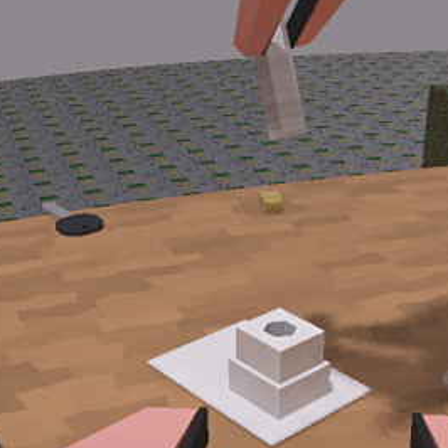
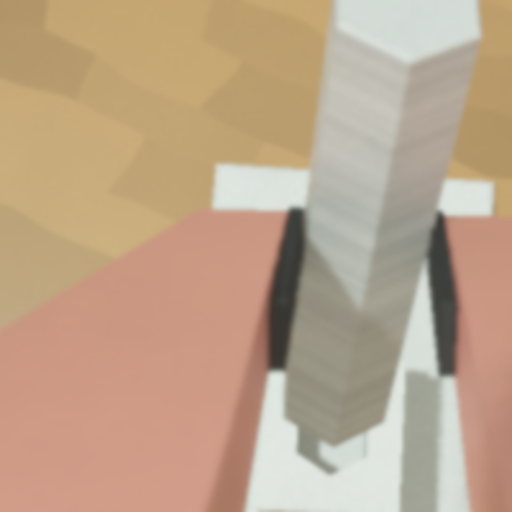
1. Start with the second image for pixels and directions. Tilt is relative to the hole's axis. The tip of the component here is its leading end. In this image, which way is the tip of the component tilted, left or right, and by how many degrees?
Left, 3 degrees
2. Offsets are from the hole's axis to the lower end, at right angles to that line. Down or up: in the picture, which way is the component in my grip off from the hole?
down
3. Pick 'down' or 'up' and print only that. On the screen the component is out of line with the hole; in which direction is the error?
down
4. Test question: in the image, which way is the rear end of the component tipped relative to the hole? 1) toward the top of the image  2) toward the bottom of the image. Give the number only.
1
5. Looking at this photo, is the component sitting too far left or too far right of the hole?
It's sitting too far left.
